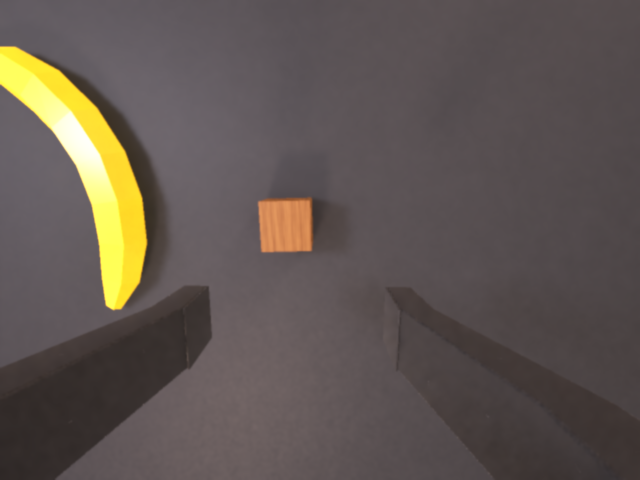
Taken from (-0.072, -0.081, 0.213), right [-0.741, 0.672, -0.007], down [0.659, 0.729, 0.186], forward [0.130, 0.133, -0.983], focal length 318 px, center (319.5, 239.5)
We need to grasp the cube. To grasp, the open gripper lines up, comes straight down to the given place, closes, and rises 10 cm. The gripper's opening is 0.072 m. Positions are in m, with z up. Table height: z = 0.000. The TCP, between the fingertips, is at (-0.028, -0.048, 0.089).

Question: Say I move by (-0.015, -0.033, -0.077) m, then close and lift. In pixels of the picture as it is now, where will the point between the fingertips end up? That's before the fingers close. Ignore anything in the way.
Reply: (288, 211)

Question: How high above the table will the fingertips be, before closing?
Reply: 0.012 m

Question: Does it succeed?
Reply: Yes.
